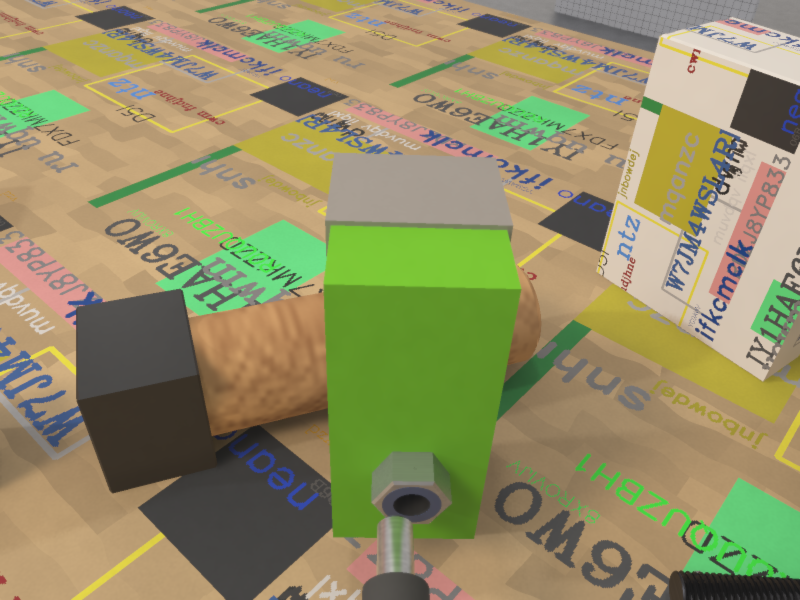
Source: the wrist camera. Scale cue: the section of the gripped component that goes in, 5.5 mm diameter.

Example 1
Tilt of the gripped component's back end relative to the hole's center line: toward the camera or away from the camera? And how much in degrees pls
toward, 1°
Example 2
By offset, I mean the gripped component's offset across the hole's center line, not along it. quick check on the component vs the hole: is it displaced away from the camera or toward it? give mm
toward the camera, 1.2 mm
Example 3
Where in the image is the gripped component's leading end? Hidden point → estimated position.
(395, 522)
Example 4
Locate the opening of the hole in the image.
(411, 505)
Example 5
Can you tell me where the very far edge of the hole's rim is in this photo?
(411, 515)
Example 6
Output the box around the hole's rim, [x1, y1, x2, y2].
[393, 493, 430, 515]
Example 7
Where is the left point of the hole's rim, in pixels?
(393, 505)
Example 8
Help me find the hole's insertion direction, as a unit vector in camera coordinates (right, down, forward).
[-0.01, -0.63, 0.78]
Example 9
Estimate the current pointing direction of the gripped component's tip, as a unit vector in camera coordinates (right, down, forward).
[-0.02, -0.62, 0.79]
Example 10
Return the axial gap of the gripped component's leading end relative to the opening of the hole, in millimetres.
3.9 mm
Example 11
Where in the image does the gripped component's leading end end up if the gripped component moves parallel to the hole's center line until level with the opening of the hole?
(394, 500)
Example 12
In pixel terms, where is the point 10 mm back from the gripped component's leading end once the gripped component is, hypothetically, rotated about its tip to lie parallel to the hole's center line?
(395, 583)
